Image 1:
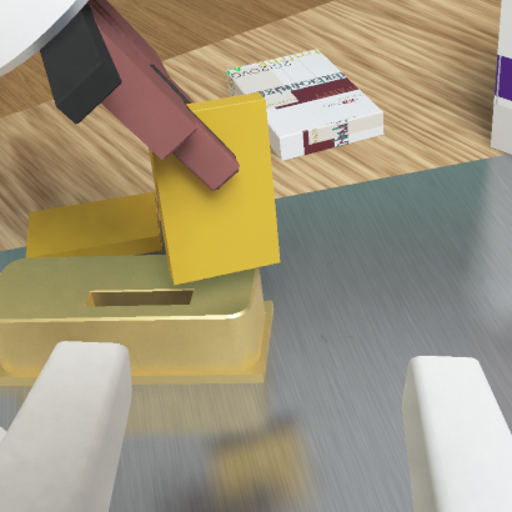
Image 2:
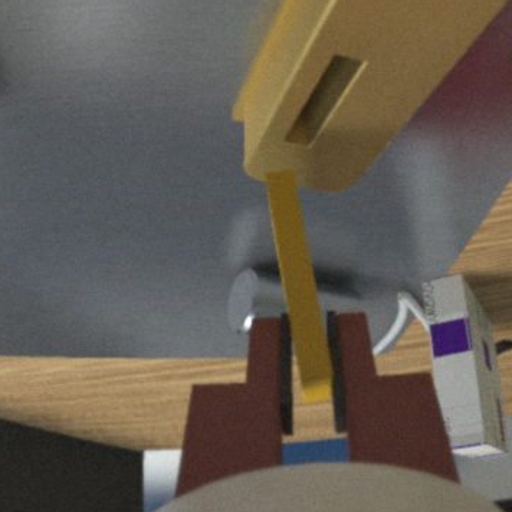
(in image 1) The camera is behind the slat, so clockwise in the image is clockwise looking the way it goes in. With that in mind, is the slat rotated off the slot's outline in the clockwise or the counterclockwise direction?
It's rotated off in the counterclockwise direction.

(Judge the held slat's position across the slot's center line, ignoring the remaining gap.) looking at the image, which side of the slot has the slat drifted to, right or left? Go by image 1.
right

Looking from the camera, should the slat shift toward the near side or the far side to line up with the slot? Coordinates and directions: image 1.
Far side

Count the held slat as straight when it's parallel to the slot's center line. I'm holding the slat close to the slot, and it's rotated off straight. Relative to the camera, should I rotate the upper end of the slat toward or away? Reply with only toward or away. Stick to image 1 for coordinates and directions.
toward

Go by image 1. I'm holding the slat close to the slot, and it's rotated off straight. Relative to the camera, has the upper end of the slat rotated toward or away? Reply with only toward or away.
away

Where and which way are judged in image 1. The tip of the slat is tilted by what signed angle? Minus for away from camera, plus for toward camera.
+8°

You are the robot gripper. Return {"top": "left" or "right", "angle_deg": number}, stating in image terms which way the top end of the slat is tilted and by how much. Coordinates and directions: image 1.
{"top": "right", "angle_deg": 2}

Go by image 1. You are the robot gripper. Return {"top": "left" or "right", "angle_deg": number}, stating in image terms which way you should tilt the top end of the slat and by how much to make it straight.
{"top": "left", "angle_deg": 2}

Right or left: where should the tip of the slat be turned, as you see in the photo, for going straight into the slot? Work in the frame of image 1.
right
